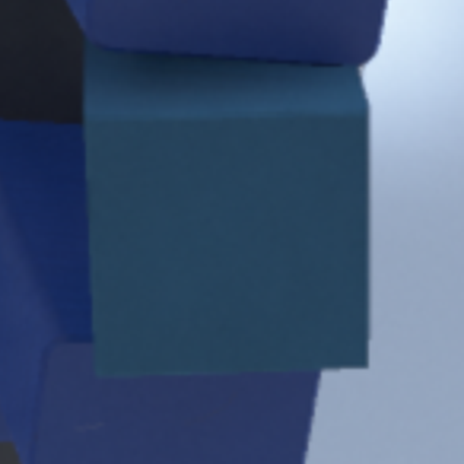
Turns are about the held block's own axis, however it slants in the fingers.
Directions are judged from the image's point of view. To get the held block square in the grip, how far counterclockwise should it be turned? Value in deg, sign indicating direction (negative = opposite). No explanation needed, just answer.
-9

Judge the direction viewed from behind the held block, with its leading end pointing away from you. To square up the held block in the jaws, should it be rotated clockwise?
No

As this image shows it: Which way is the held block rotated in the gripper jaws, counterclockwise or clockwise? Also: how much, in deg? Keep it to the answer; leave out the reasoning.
Counterclockwise, 9°

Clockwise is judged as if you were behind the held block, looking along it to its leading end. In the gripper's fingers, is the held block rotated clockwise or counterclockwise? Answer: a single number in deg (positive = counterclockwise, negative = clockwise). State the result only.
-9
